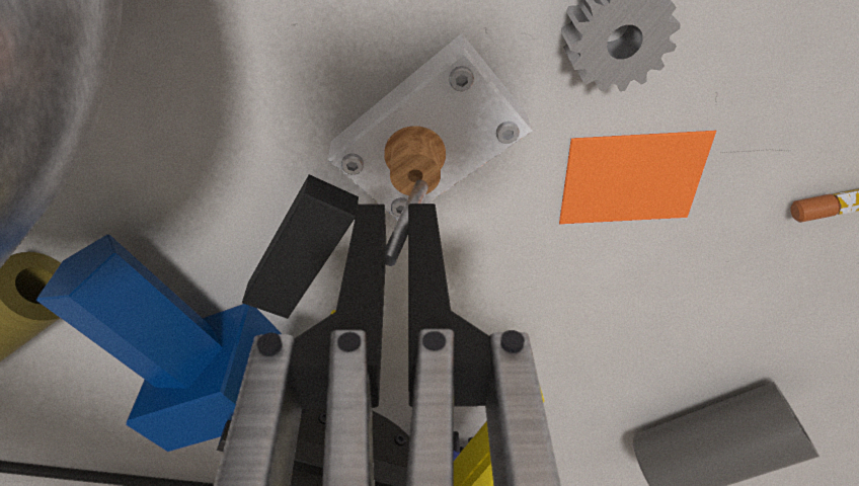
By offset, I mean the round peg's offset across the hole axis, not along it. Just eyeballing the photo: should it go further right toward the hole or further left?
It should go further left.
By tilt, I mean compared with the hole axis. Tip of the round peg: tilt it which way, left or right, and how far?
17.2° to the left
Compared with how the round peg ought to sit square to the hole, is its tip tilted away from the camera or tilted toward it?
Toward it
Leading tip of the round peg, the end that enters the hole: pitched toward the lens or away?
Toward the lens
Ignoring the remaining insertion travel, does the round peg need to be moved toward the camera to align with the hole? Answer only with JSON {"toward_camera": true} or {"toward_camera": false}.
{"toward_camera": true}
